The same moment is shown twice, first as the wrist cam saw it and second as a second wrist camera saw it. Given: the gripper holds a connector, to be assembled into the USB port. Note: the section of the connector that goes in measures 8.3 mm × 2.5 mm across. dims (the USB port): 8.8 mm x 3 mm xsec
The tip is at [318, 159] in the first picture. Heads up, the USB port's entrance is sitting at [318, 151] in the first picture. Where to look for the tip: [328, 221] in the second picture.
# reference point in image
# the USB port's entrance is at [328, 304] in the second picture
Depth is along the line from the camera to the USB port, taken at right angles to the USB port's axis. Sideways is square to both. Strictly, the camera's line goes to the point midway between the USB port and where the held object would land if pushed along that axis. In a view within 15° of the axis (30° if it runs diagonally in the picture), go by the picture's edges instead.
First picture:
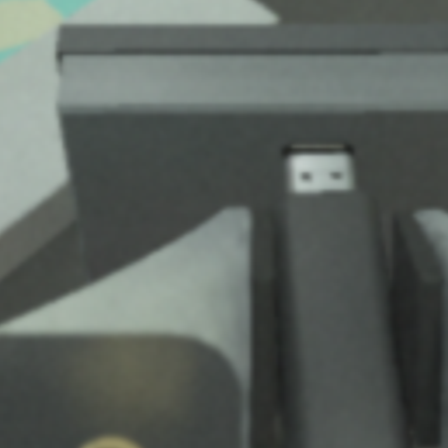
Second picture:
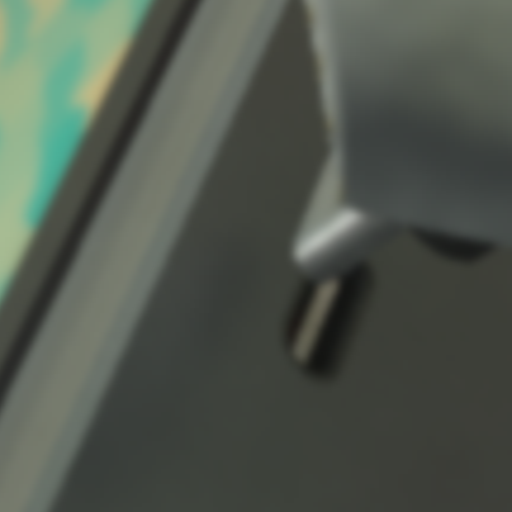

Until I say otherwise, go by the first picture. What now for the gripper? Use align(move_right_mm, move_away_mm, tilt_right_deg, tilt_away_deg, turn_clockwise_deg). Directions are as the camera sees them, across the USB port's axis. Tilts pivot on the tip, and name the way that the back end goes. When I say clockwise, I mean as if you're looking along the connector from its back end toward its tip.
align(0.0, 3.4, -2, 0, 0)
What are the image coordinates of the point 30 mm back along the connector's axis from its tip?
[342, 396]
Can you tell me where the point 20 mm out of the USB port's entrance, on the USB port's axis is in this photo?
[327, 293]
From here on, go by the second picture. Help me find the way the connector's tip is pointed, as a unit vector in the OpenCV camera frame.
[-0.63, 0.32, 0.71]
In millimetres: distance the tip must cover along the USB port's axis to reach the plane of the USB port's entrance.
3.7 mm
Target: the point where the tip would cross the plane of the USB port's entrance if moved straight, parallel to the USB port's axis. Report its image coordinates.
[274, 260]
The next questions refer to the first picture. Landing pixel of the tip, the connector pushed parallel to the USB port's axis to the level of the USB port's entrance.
[316, 135]
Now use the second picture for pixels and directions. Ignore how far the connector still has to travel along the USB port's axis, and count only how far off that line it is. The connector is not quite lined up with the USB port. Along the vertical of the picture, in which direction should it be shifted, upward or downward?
Downward
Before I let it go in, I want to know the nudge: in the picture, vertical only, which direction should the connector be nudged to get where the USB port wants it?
Down
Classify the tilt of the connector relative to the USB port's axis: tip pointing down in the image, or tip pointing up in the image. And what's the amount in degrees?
Down, 0.6 degrees
